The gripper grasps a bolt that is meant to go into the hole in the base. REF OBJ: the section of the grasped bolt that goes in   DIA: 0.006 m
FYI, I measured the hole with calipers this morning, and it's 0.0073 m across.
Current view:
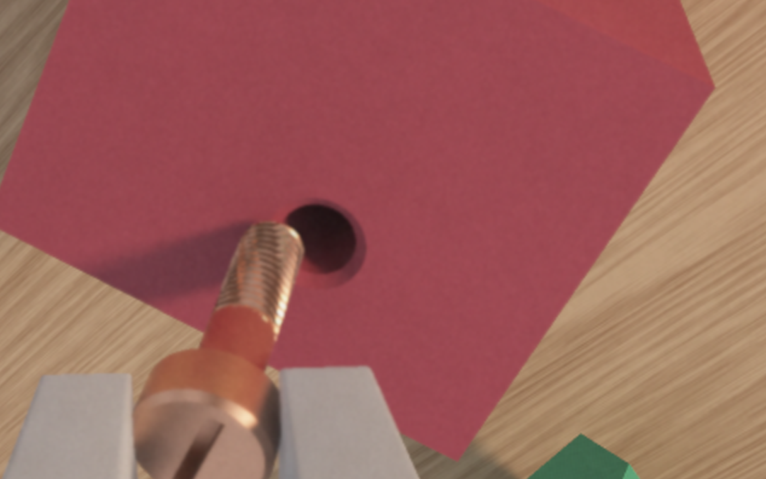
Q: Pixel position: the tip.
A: (272, 245)
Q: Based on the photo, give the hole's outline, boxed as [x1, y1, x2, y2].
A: [276, 208, 354, 279]
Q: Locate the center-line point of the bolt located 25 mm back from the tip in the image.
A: (206, 429)
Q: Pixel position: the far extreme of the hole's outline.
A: (302, 276)
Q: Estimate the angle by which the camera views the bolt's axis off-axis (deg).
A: 37°
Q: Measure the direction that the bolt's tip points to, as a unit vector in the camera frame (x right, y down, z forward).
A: [0.25, -0.54, 0.81]
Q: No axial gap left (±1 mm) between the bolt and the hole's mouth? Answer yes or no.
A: yes
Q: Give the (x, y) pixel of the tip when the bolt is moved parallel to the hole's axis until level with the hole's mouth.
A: (273, 243)
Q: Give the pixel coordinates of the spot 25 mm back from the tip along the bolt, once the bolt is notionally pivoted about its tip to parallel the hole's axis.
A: (208, 391)
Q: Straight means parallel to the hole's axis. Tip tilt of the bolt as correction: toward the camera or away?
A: As correction, the tip should be tilted 8° away from the camera.
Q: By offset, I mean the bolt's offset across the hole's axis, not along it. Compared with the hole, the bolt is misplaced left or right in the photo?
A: Left
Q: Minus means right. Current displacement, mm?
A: 3.6 mm
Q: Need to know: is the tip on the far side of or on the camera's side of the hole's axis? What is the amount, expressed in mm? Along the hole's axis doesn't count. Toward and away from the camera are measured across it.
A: far side, 1.5 mm
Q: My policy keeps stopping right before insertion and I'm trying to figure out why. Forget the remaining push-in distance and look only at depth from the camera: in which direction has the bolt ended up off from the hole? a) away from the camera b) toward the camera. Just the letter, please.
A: a
